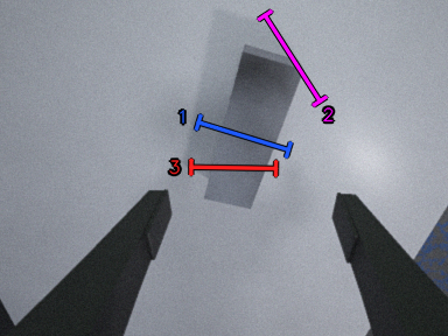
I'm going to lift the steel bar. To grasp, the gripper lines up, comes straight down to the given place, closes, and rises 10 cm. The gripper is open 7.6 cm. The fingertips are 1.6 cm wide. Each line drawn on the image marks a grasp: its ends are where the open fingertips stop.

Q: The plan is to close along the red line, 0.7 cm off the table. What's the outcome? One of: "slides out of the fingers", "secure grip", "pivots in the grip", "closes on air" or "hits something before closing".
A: pivots in the grip
